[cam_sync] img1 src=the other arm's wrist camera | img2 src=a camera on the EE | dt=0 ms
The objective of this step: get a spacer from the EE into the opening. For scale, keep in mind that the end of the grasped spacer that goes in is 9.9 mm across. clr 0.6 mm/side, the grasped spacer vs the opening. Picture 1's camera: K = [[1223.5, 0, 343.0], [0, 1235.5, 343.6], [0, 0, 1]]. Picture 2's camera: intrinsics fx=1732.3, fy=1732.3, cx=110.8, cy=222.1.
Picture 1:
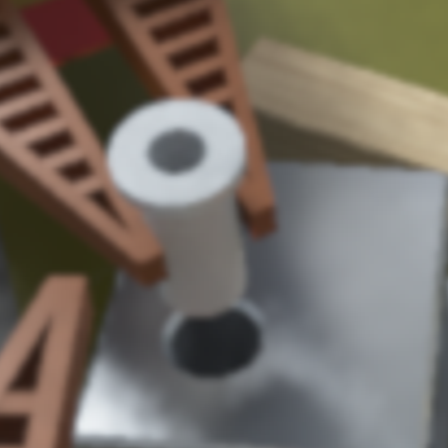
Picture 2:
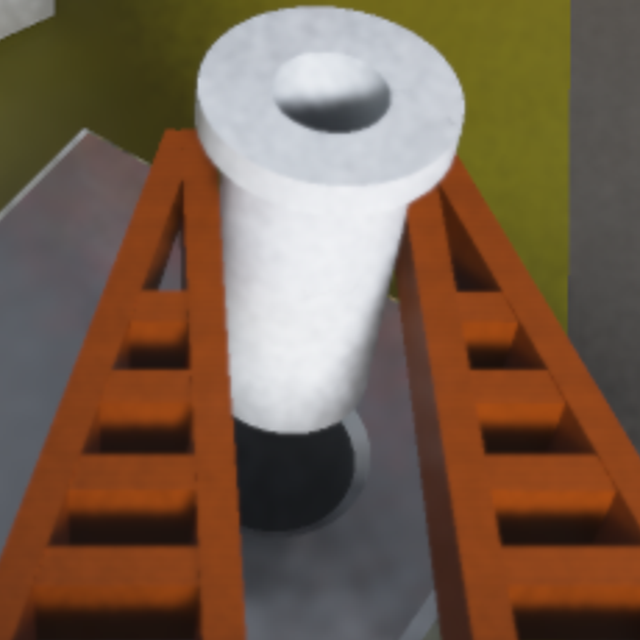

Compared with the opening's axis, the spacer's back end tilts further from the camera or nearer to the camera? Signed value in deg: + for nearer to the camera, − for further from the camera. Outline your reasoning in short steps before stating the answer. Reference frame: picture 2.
If it were straight, the spacer would be seen about 35° from end-on
It's seen about 39° from end-on
Its back end leans 39 - 35 = 4° further from the camera, so its lower end points nearer to the camera
Answer: -4
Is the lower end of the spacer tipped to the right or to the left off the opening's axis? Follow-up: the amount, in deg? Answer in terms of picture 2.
1° left
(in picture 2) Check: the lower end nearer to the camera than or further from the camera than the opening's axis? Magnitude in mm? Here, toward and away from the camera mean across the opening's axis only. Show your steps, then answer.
Picture 2: lower end at [284, 365], opening at [270, 448]
Picture 1: lower end at [202, 280], opening at [215, 336]
Let g be the gap along the axis, d the offset away from picture 2's camera, and s the offset to the right in picture 2
s ≈ 0.1 mm
In picture 2 it looks 4.9 mm out along the axis: 0.53 g + 0.85 d = 4.9
In picture 1 it looks 6.4 mm out along the axis: 0.62 g - 0.78 d - 0.08 s = 6.4
Solving: g = 9.9 mm, d = -0.4 mm
Answer: 0.4 mm nearer
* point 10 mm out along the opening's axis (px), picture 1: [204, 282]
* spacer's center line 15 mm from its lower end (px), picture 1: [185, 195]
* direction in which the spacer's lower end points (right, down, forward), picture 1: [0.02, 0.53, 0.84]
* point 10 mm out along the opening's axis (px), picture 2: [283, 359]
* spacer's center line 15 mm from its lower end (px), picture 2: [314, 188]
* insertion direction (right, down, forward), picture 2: [-0.01, 0.63, 0.78]
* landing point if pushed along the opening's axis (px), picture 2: [270, 453]
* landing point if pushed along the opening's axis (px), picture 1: [213, 333]
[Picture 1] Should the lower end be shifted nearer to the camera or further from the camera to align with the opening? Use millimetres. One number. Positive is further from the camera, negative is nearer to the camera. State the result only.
-0.4
